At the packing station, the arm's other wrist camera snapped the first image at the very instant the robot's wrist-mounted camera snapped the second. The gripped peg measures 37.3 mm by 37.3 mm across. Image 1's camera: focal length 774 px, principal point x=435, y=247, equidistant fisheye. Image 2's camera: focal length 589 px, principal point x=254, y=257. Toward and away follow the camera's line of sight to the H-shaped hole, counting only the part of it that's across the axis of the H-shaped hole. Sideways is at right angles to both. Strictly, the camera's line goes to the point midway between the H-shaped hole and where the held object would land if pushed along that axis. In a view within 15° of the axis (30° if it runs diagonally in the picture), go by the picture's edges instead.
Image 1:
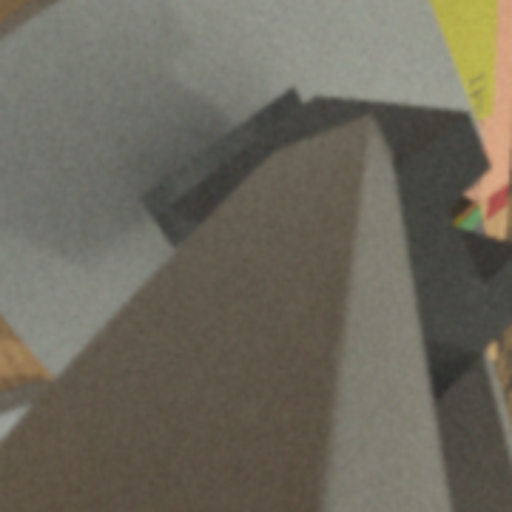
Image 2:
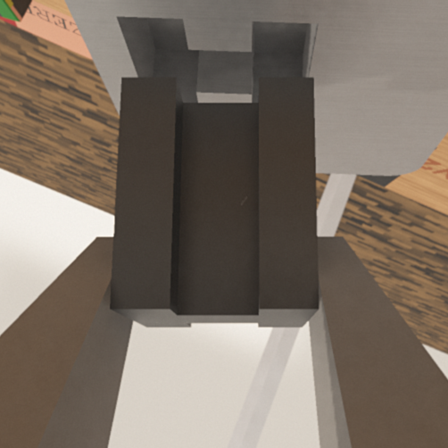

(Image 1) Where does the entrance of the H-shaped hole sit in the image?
x=263, y=216

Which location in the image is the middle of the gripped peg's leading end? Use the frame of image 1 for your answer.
x=287, y=225

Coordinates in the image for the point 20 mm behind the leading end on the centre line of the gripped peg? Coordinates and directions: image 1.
x=342, y=246

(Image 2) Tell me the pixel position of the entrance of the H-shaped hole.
x=222, y=73

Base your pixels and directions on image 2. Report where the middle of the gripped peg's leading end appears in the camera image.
x=222, y=118

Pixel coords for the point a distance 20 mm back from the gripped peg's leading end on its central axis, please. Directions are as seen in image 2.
x=221, y=204

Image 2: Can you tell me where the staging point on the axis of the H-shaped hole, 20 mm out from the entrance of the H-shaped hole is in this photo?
x=217, y=155

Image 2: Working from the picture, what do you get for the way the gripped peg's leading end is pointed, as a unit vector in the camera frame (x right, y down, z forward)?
[0.00, -0.98, 0.21]

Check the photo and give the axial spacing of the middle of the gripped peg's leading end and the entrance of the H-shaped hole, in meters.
0.0113

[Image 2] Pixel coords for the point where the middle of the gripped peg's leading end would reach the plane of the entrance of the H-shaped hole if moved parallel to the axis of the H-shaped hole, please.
x=225, y=73

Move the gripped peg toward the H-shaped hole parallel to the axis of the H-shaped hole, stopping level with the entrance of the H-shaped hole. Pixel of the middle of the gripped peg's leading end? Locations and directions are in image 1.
x=261, y=213

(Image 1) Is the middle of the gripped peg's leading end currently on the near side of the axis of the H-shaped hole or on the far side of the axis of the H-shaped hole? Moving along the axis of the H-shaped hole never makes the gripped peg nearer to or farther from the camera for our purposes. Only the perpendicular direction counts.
Near side

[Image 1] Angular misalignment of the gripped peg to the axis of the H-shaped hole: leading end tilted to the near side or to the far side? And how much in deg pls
1 degree to the far side

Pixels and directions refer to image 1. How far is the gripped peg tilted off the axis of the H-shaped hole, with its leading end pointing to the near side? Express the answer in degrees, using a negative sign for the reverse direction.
-1

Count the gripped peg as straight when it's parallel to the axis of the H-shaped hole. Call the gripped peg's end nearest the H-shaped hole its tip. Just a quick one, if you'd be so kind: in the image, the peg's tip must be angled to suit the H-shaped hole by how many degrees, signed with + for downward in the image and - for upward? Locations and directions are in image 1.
-2°

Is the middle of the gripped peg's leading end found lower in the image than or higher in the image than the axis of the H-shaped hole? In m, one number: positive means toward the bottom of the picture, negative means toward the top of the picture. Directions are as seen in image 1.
-0.0003

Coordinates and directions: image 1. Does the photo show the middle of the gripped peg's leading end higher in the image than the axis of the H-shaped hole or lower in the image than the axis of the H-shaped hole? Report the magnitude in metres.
0.0003 m higher

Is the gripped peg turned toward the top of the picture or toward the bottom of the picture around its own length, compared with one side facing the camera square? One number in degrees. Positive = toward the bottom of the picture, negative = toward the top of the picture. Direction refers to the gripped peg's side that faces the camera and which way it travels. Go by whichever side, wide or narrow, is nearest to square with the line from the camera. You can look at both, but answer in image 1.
-34

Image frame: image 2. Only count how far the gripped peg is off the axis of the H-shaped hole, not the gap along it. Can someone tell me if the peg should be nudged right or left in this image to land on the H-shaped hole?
It should be nudged left.

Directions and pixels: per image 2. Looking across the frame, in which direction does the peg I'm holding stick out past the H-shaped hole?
To the right.
